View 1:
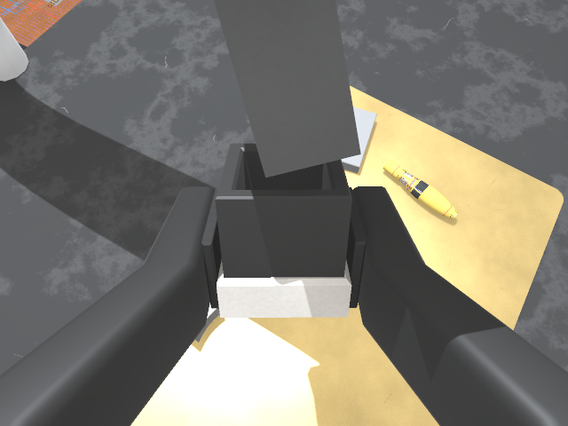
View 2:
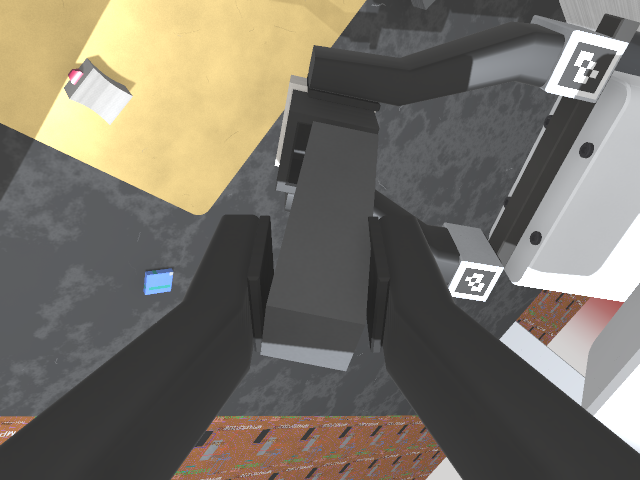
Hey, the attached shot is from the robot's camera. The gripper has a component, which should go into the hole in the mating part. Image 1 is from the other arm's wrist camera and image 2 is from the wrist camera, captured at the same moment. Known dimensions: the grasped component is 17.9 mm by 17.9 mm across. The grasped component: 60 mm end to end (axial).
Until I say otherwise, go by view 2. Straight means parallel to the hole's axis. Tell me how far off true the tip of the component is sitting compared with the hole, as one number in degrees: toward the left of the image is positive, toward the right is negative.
-8°
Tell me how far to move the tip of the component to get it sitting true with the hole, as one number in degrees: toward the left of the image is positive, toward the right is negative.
8°
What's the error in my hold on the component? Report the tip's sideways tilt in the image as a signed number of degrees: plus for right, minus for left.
8°
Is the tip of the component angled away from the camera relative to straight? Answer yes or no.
no
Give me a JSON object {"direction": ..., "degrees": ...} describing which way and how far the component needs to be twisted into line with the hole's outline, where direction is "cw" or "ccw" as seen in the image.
{"direction": "cw", "degrees": 3}
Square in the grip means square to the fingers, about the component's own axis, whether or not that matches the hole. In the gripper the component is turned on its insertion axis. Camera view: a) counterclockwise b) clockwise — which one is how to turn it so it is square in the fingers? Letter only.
a
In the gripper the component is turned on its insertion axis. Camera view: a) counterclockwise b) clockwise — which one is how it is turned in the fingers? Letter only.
b
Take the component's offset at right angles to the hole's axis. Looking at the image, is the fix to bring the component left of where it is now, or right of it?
The fix is to bring it left.
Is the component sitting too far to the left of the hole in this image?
No
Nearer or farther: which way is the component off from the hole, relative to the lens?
Nearer
